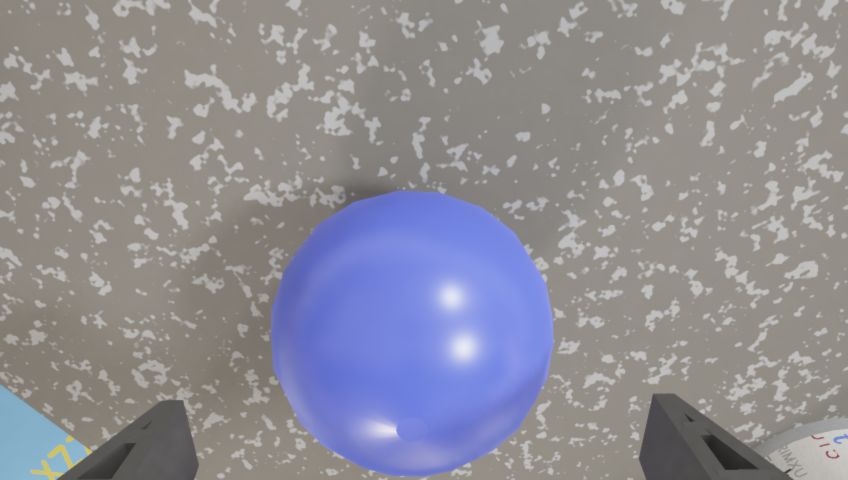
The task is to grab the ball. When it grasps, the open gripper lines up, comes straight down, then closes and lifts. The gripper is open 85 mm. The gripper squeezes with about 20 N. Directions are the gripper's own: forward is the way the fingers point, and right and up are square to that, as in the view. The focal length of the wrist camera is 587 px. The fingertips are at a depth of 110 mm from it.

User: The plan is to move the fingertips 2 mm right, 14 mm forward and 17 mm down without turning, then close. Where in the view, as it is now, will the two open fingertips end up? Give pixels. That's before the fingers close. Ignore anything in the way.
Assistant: [233, 445] and [618, 439]

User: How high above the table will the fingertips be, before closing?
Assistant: 54 mm

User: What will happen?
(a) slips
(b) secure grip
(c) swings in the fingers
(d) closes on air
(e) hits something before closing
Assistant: a

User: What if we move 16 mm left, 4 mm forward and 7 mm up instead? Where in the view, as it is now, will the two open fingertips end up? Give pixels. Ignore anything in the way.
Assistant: [104, 391] and [557, 385]

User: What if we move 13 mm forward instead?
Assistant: [213, 385] and [622, 380]

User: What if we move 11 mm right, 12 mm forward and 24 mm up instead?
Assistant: [248, 291] and [703, 286]

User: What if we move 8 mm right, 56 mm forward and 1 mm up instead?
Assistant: [292, 278] and [604, 275]

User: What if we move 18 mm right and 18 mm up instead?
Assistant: [279, 352] and [768, 346]
